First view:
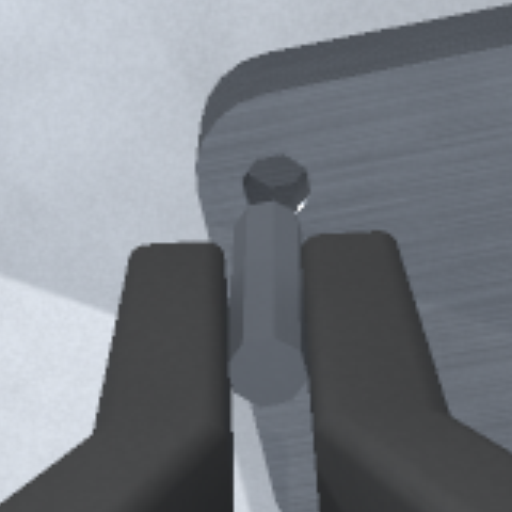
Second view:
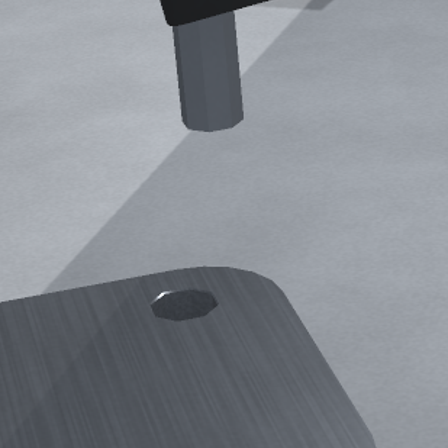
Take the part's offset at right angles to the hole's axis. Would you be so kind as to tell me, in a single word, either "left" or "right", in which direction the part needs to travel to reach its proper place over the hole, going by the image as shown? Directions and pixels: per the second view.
left

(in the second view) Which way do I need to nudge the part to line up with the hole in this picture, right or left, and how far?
Left, 5.9 mm

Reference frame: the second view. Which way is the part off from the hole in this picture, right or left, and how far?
Right, 5.9 mm

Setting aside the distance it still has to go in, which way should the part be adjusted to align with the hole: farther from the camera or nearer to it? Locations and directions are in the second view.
Nearer
